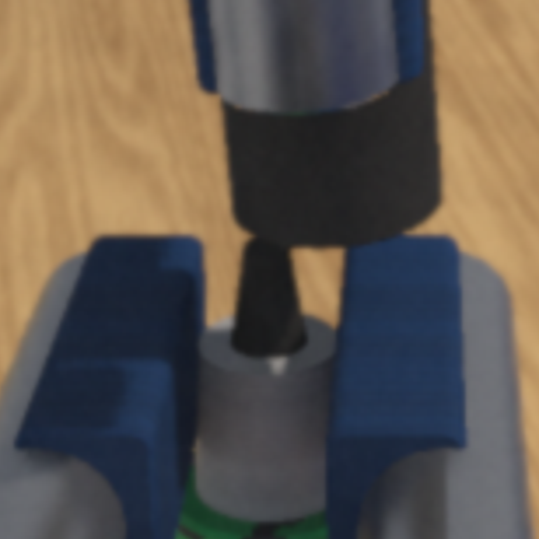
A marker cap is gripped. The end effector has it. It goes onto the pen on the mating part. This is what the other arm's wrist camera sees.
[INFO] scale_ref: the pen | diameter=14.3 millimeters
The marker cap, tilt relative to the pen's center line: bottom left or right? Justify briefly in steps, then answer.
Bottom at (337, 205)
10 mm back along its center line: (328, 97)
If it were straight, that would be at (336, 96)
The difference has a component of 7.5 px left
At about 11.82 px/mm, that's 7.5 / 11.82 = 0.6 mm
Its top leans asin(0.6 / 10) = 3° that way, so its bottom points right
Answer: right

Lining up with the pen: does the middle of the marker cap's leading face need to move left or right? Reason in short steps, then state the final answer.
Bottom at (337, 205), pen at (266, 244)
Gap along the axis ≈ 6.9 mm
Pushed straight on, it lands at (338, 277)
Its miss has a component of 71.7 px right
Scale that way ≈ 11.3 px/mm
Offset = 71.7 / 11.3 = 6.3 mm
Answer: left

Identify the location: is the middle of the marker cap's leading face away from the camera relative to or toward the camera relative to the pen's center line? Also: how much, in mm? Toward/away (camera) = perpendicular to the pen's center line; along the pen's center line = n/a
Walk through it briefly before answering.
Bottom at (337, 205), pen at (266, 244)
Gap along the axis ≈ 6.9 mm
Pushed straight on, it lands at (338, 277)
Its miss has a component of 35.0 px toward the camera
Scale that way ≈ 4.85 px/mm
Offset = 35.0 / 4.85 = 7.2 mm
Answer: toward, 7.2 mm
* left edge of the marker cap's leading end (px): (232, 214)
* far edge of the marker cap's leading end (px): (335, 164)
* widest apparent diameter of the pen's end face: 48 px
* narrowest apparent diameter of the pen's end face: 20 px
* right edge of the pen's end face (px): (290, 244)
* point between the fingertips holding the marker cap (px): (325, 6)
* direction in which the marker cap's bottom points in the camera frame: [0.06, 0.95, 0.31]
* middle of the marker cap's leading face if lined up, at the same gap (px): (264, 174)
